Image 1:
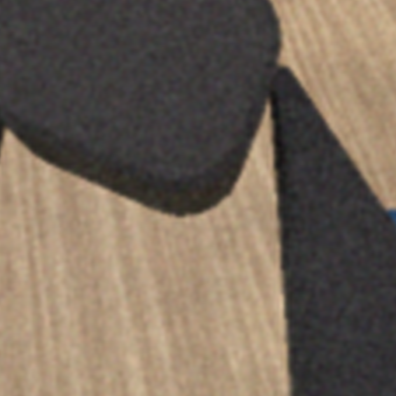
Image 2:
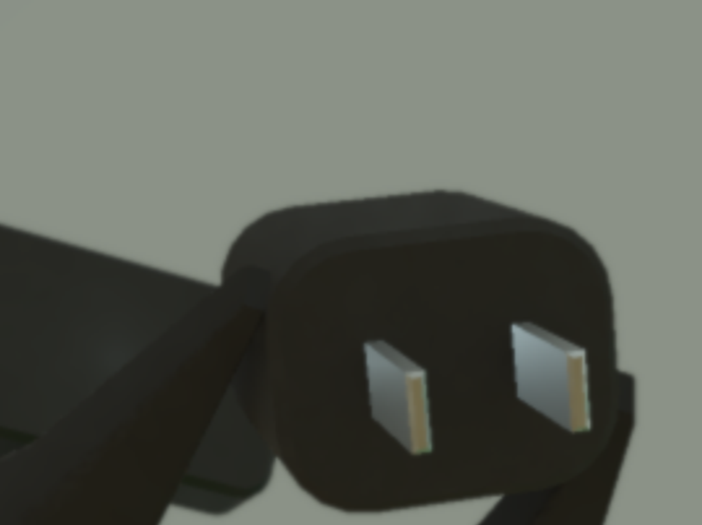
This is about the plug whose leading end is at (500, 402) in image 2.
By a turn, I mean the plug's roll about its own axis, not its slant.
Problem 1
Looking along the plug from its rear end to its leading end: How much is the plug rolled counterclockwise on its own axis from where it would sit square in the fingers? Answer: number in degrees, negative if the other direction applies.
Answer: -22.4
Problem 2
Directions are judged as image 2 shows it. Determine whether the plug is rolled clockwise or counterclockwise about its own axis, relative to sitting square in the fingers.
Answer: Counterclockwise
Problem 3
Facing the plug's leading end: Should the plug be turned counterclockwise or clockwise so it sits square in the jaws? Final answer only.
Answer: Clockwise
